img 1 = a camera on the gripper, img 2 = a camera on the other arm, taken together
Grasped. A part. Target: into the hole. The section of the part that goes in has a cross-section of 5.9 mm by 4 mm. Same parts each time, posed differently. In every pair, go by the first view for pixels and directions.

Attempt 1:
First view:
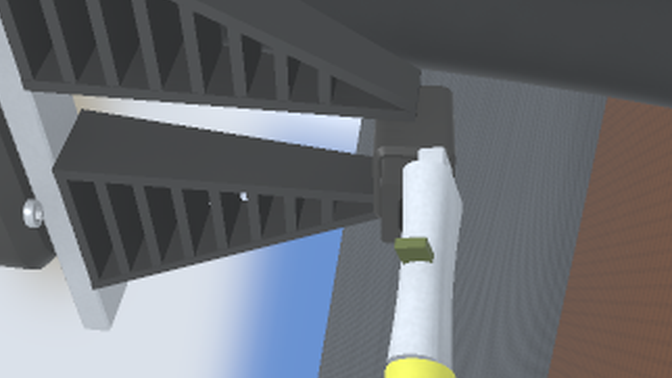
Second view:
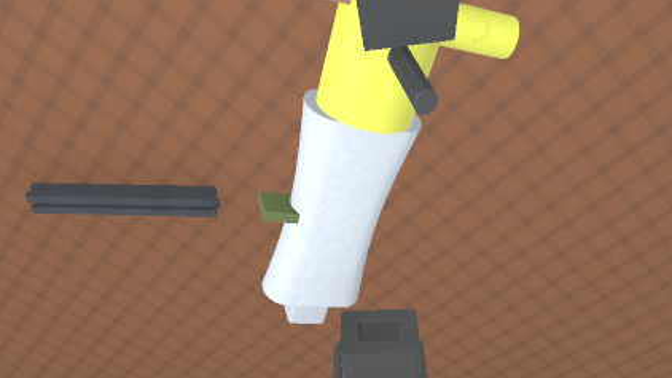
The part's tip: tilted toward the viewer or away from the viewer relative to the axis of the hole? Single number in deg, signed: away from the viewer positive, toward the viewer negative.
-17
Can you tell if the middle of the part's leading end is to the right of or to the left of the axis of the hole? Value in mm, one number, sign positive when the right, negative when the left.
+3.5
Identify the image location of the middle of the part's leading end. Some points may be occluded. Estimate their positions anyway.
(435, 159)

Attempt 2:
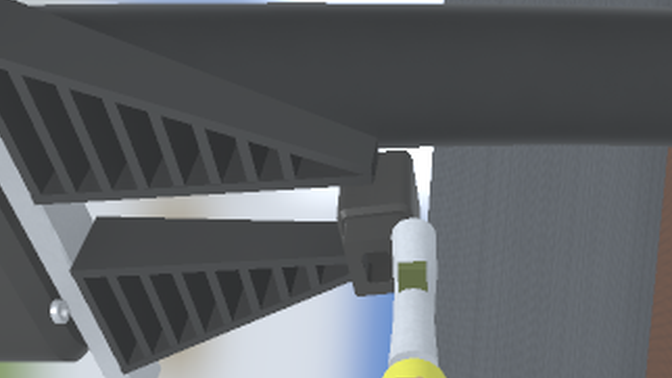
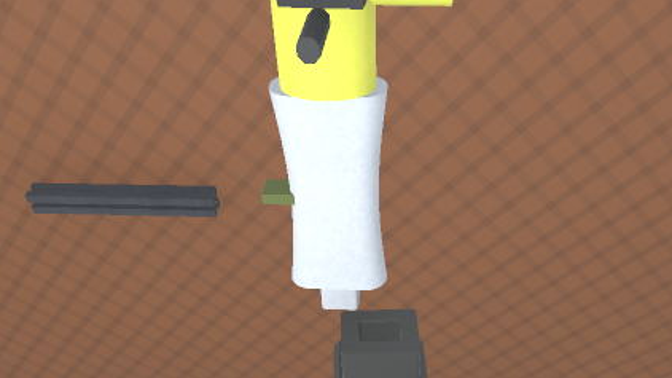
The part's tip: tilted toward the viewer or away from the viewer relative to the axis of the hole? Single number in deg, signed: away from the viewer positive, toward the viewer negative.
0
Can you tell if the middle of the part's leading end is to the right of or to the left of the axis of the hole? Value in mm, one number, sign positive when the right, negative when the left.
+6.0
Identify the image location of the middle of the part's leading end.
(414, 236)

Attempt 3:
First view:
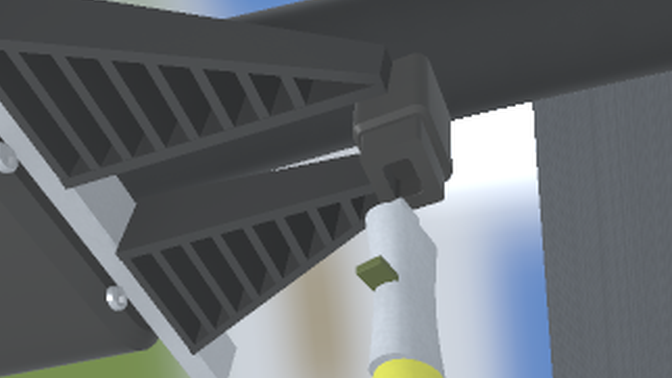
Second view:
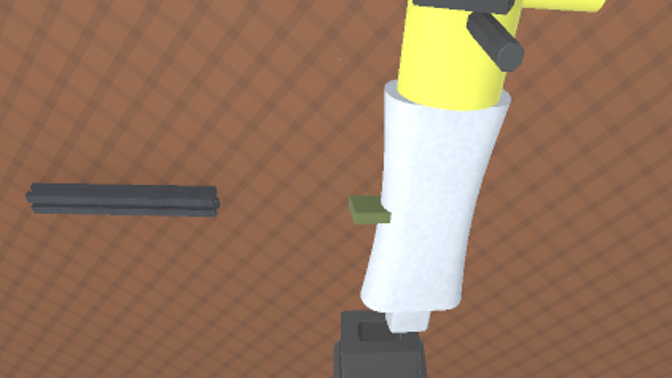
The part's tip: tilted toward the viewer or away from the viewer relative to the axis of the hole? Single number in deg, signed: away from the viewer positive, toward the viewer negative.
-6
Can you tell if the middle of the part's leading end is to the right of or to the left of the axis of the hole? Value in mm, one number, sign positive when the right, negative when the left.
-0.3
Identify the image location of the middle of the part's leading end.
(400, 212)

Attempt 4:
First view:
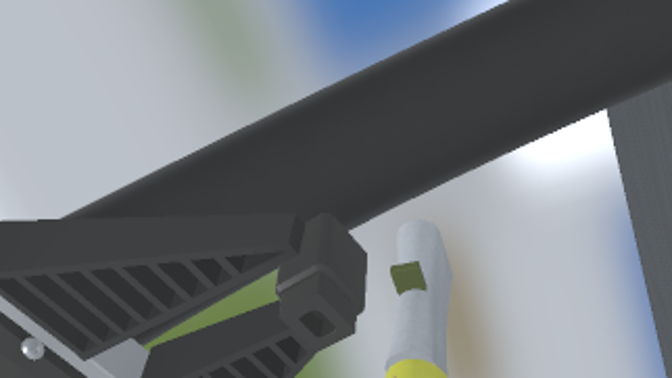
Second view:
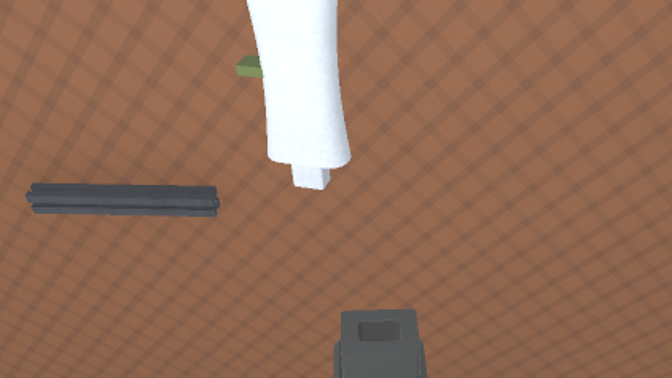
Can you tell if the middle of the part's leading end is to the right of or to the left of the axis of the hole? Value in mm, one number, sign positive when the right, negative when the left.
+18.6
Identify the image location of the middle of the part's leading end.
(426, 237)
